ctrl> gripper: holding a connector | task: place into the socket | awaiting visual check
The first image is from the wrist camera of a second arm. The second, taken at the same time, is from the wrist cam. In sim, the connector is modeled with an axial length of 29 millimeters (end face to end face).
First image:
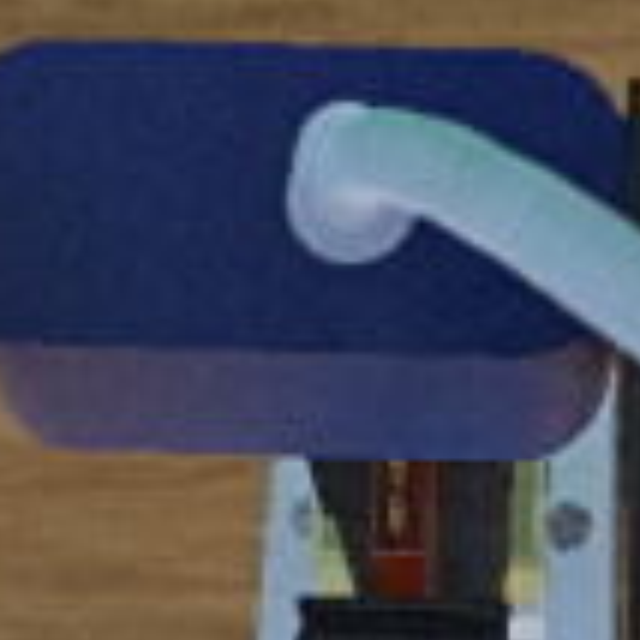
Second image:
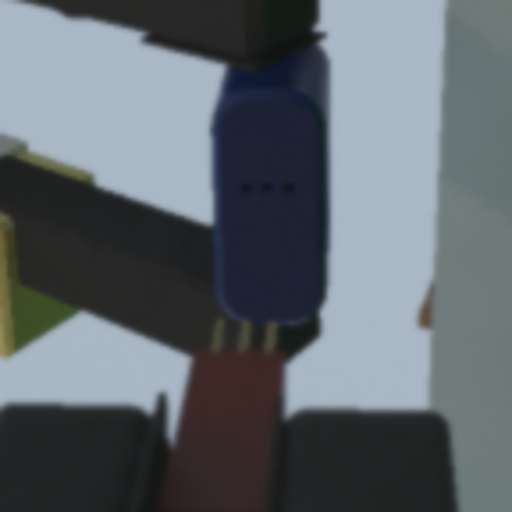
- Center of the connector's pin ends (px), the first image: [396, 457]
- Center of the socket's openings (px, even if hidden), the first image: [373, 324]
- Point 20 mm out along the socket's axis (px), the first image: [388, 420]
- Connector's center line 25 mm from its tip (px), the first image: [409, 539]
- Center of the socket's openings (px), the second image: [267, 189]
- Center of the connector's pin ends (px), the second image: [246, 323]
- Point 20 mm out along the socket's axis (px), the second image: [254, 275]
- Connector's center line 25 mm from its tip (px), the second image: [219, 498]
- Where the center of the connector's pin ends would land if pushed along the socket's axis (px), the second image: [267, 187]
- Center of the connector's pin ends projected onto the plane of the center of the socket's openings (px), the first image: [375, 324]
